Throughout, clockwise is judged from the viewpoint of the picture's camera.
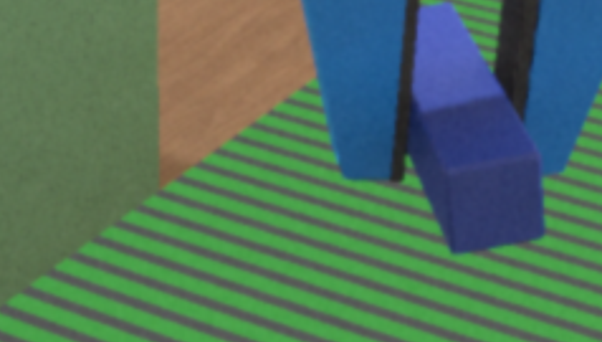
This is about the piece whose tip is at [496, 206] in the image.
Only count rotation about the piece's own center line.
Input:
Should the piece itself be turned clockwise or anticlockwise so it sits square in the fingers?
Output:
clockwise
